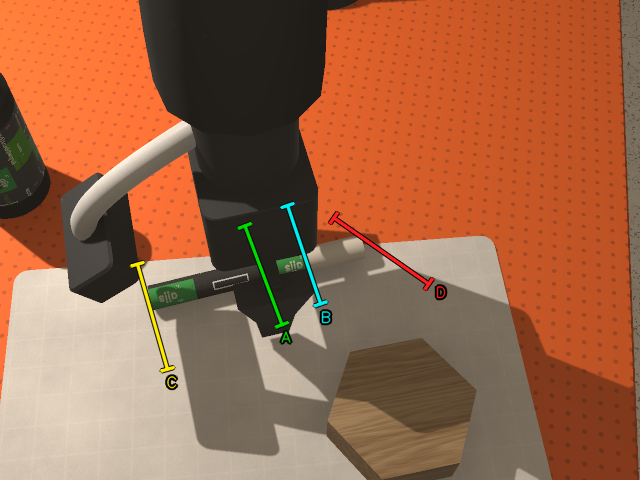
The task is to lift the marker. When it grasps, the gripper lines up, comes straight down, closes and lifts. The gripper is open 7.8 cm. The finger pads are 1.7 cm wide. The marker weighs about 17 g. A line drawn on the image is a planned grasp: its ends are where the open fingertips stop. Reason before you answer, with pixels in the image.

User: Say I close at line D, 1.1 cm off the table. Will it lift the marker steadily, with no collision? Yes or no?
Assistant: Open fingertips: (333, 217) and (428, 284)
Way in: clear.
The fingers overlap it by 0.6 cm from their tips.
They only catch its edge, so the first finger pushes it aside.
Answer: No
